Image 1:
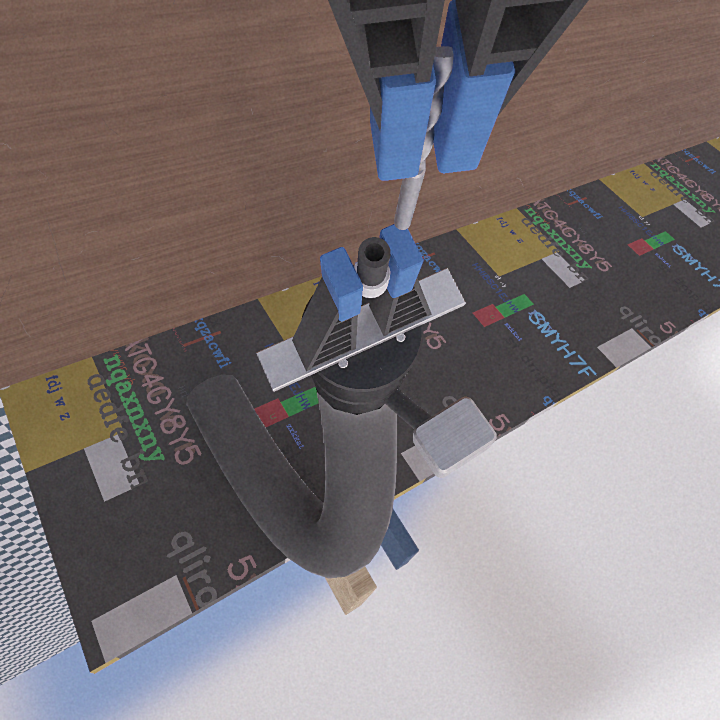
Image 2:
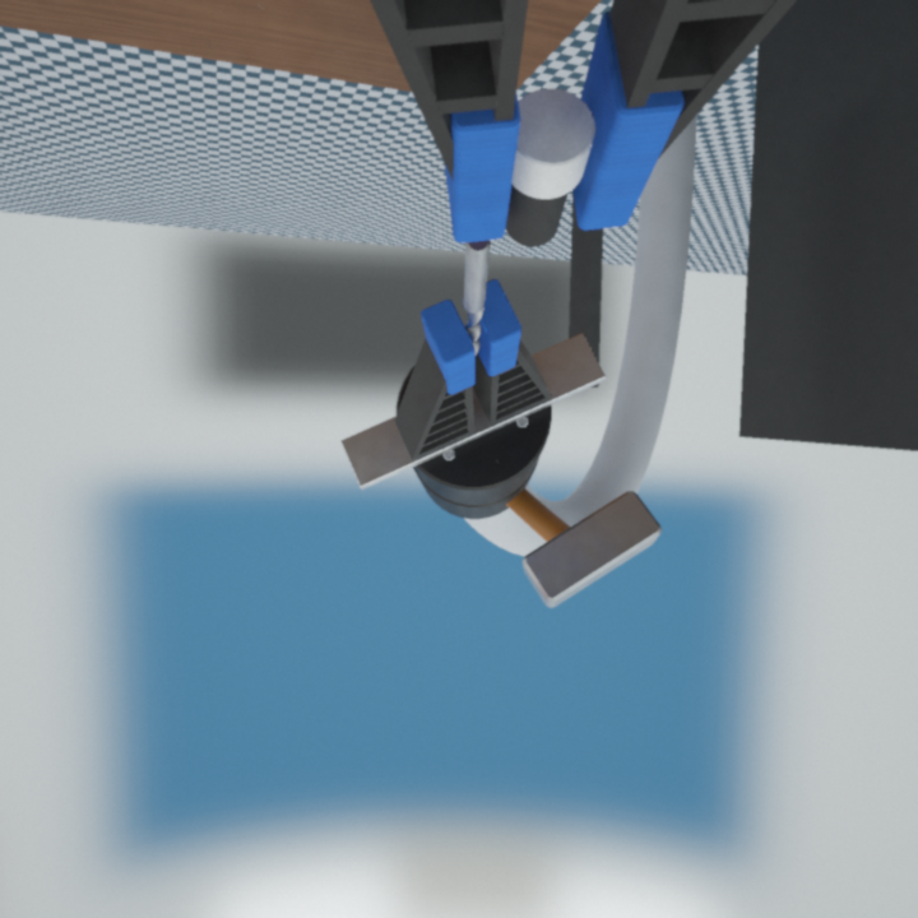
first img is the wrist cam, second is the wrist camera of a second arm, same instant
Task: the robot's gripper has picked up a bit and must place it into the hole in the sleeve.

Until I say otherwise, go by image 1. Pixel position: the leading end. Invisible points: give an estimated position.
(402, 222)
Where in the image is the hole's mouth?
(374, 252)
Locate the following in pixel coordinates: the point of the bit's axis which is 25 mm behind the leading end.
(411, 182)
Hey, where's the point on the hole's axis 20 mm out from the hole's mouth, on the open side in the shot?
(378, 226)
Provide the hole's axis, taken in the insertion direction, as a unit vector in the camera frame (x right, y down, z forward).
[-0.03, 0.18, 0.98]
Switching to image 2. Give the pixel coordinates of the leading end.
(478, 241)
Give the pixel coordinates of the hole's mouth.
(531, 222)
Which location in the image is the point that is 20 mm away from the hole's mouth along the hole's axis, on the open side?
(521, 268)
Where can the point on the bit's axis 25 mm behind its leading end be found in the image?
(474, 291)
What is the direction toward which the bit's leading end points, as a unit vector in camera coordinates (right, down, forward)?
[0.01, -0.19, -0.98]
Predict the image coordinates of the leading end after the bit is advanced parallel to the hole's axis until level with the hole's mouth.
(479, 217)
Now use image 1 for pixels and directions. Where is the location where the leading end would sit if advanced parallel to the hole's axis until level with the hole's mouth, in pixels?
(399, 235)
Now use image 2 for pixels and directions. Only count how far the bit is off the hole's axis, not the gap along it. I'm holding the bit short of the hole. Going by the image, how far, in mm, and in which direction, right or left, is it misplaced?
10 mm, left
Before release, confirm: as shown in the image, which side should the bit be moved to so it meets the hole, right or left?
Right
